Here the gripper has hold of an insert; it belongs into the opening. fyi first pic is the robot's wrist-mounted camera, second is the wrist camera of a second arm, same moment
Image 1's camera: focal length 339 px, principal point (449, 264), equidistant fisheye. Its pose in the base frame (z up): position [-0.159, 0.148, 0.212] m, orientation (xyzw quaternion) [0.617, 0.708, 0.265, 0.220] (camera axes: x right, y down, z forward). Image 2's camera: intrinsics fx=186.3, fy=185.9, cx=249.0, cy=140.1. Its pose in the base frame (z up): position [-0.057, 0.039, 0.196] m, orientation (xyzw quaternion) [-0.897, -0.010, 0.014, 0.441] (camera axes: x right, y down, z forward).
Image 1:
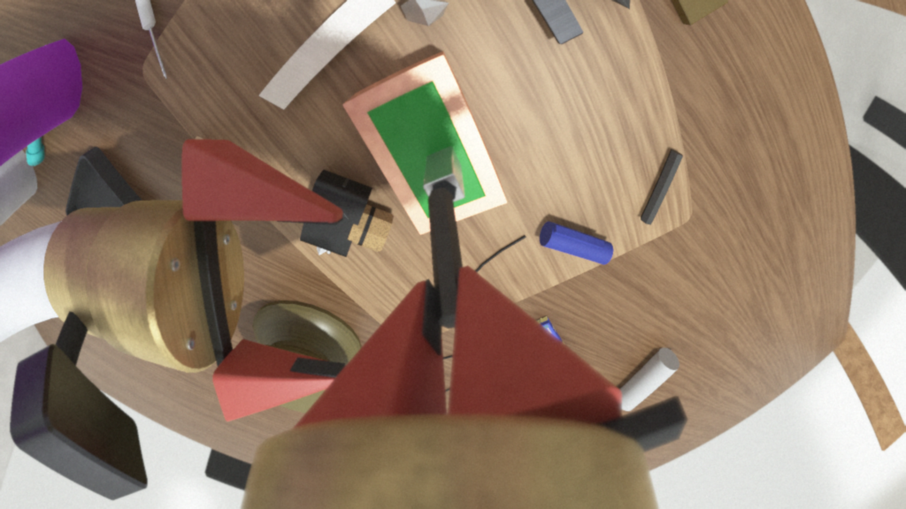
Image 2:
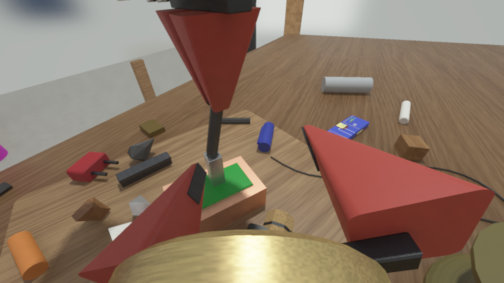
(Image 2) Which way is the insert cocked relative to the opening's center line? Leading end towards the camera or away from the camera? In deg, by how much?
Towards, 2°

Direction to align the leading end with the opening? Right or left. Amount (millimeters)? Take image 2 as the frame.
0 mm

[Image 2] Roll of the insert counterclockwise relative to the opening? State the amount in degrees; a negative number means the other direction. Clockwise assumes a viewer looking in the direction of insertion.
-12

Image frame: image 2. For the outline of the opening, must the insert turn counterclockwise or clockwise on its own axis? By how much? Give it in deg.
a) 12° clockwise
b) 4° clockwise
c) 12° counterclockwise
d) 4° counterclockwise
c

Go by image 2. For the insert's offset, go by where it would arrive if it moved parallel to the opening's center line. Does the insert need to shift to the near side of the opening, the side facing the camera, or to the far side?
far

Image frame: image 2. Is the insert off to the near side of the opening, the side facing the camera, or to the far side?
near

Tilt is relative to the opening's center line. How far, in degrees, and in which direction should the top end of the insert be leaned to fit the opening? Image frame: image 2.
13° to the left
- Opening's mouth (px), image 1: (444, 192)
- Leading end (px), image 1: (440, 196)
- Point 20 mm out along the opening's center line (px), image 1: (444, 218)
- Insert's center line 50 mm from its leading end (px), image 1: (451, 306)
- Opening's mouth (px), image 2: (212, 154)
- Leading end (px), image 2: (211, 152)
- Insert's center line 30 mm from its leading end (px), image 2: (215, 120)
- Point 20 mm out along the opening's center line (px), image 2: (209, 135)
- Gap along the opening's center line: 4 mm
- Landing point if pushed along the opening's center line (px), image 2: (212, 156)
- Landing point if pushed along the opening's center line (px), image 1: (440, 192)

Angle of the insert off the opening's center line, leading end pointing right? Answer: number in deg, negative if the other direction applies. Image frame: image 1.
-4

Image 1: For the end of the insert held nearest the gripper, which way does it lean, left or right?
right
